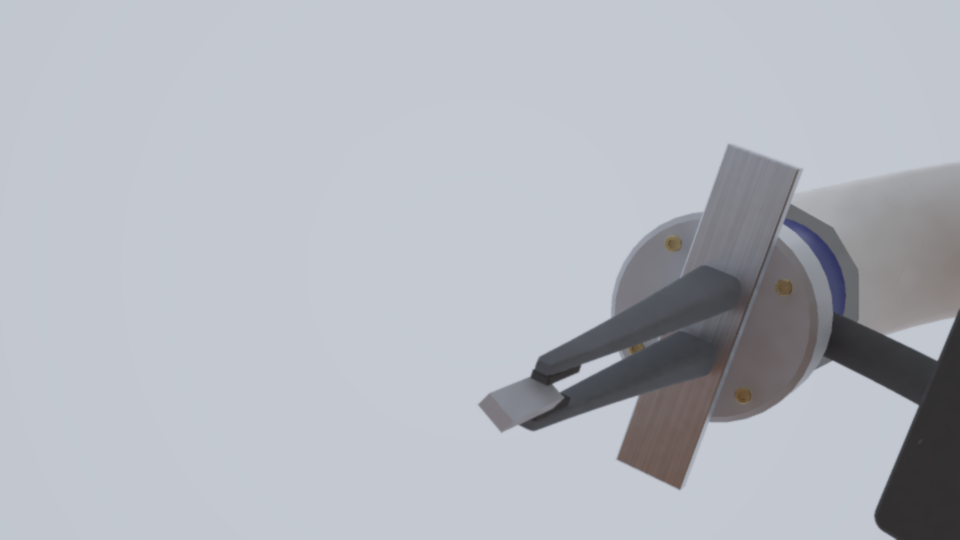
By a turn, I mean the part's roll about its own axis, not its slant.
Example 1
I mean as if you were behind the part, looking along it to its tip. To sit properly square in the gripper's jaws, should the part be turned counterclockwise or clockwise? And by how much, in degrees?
Clockwise, 25.7°
